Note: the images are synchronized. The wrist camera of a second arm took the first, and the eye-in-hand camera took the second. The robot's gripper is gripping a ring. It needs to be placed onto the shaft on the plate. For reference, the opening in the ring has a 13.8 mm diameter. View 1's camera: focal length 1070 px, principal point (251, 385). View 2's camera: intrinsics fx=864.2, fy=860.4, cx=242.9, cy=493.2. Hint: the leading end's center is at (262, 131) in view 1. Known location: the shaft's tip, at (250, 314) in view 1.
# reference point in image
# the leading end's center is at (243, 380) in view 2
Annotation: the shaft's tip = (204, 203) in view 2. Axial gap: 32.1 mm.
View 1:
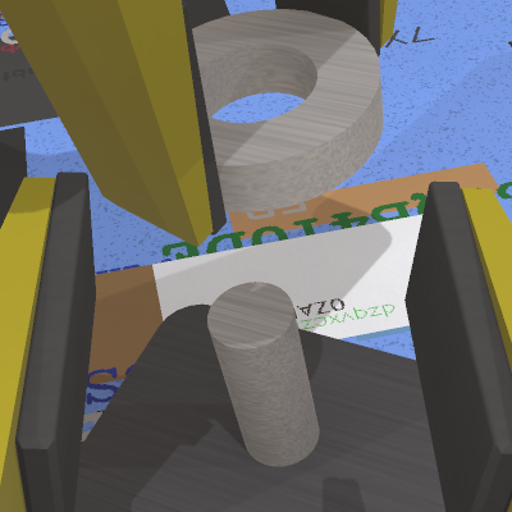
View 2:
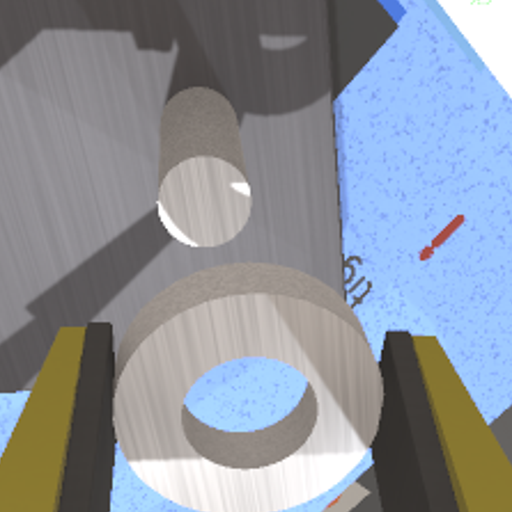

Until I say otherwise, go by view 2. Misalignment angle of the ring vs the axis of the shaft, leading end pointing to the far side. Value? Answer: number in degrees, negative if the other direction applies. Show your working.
Leading end at (243, 380)
10 mm back along its center line: (253, 436)
If it were straight, that would be at (250, 436)
The difference has a component of 0.5 px to the far side
At about 8.18 px/mm, that's 0.5 / 8.18 = 0.1 mm
Its back end leans asin(0.1 / 10) = 1° that way, so its leading end points to the near side
Answer: -1

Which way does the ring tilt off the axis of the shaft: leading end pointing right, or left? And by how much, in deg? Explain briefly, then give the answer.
Leading end at (243, 380)
10 mm back along its center line: (253, 436)
If it were straight, that would be at (250, 436)
The difference has a component of 3.4 px right
At about 10.27 px/mm, that's 3.4 / 10.27 = 0.3 mm
Its back end leans asin(0.3 / 10) = 2° that way, so its leading end points left
Answer: Left, 2 degrees

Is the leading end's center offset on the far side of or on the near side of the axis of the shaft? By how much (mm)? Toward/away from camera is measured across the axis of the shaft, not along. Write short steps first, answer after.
View 2: leading end at (243, 380), shaft at (204, 203)
View 1: leading end at (262, 131), shaft at (250, 314)
Let g be the gap along the axis, d the offset away from view 2's camera, and s the offset to the right in view 2
s ≈ 2.5 mm
In view 2 it looks 18.0 mm out along the axis: 0.38 g + 0.93 d - 0.03 s = 18.0
In view 1 it looks 19.6 mm out along the axis: 0.67 g - 0.49 d + 0.56 s = 19.6
Solving: g = 31.9 mm, d = 6.4 mm
Answer: Far side, 6.4 mm
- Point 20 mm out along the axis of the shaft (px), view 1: (222, 209)
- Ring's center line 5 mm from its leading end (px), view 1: (255, 94)
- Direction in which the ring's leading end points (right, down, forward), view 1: [0.15, 0.62, 0.77]
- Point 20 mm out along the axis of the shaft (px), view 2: (210, 273)
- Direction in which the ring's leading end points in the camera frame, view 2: [-0.10, -0.65, 0.75]
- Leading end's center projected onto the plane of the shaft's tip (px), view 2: (228, 248)
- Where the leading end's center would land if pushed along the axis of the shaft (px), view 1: (300, 315)

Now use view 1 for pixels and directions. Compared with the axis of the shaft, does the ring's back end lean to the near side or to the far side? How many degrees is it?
Far side, 1 degree
